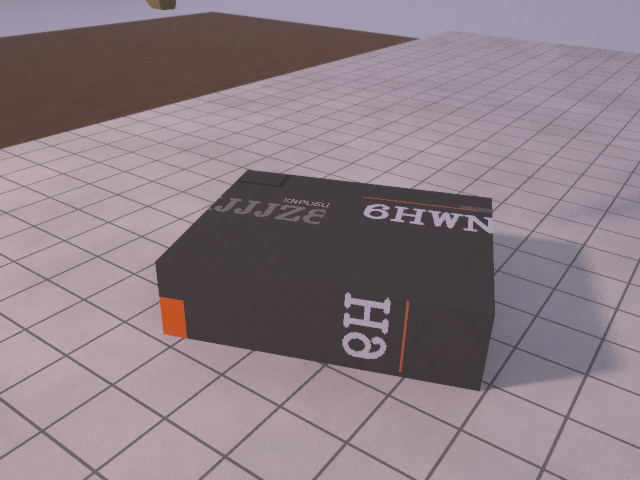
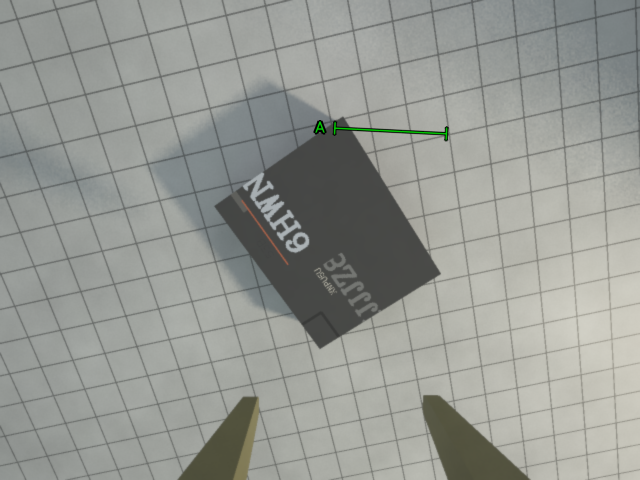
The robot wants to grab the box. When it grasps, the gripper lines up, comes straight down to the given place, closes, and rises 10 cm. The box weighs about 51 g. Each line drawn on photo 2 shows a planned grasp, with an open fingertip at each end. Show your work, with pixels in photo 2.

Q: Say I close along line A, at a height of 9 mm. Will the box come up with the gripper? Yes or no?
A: Open fingertips: [334, 128] and [446, 133]
Way in: a finger hits the box at [336, 130].
Answer: No
